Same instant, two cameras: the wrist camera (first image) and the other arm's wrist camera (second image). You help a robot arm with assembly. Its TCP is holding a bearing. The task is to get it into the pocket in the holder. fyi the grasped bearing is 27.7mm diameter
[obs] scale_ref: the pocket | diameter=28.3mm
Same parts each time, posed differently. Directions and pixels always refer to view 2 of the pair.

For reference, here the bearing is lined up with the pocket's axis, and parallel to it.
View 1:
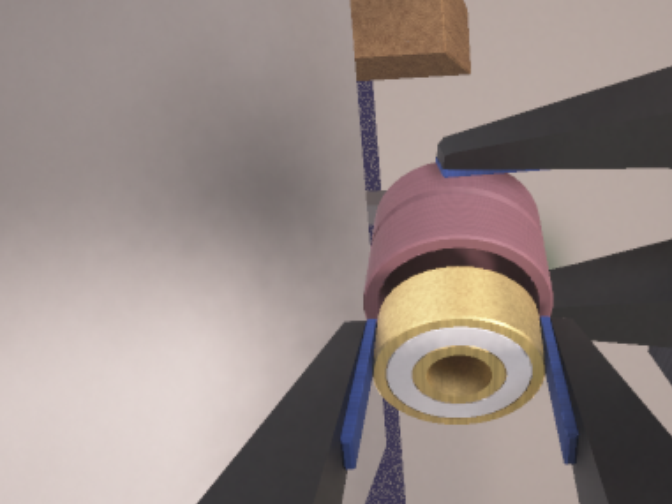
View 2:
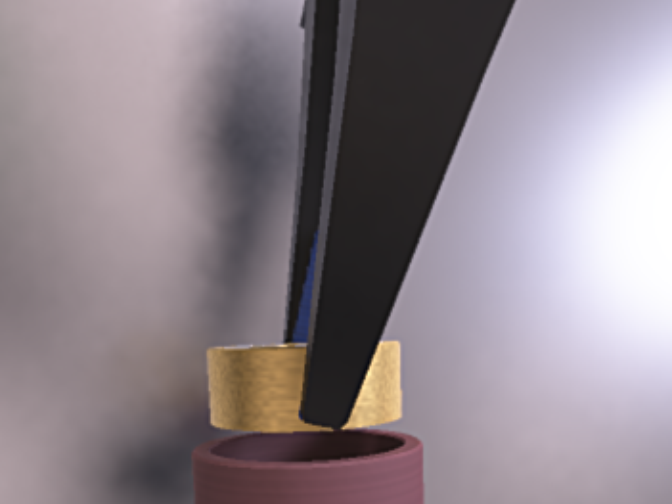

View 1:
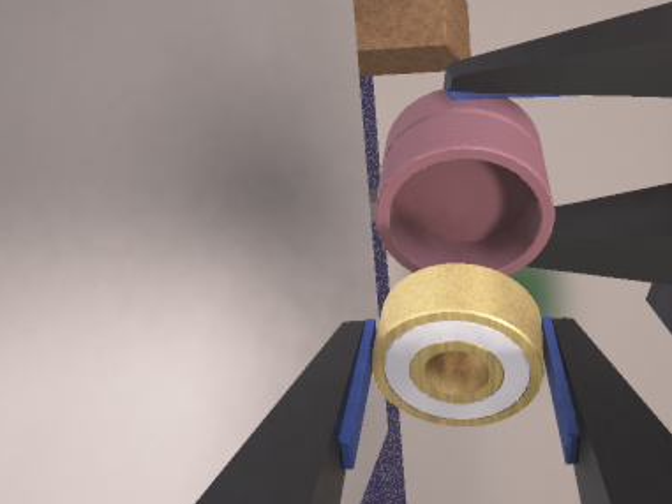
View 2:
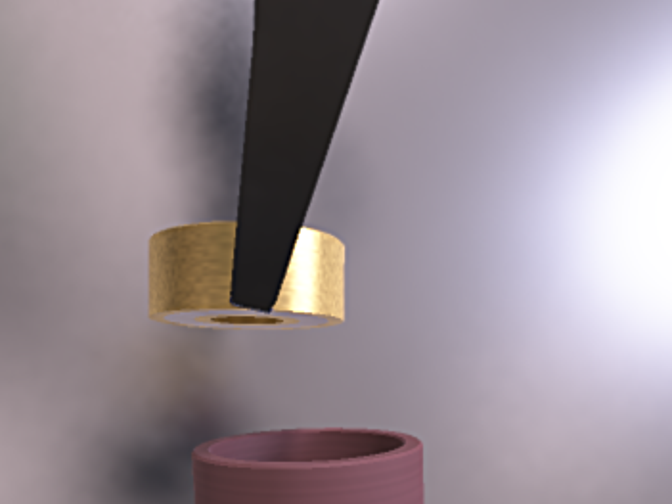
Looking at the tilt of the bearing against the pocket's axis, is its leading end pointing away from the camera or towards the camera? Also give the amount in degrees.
Towards, 5°
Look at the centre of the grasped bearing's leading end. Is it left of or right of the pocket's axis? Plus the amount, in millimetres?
Left, 8 mm
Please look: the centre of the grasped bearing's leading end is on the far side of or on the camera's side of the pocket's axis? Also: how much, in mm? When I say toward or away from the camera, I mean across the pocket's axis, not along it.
0 mm
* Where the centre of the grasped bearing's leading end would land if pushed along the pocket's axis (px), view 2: (253, 445)
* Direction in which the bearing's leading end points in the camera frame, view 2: [-0.01, 1.00, 0.04]
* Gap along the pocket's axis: 18 mm
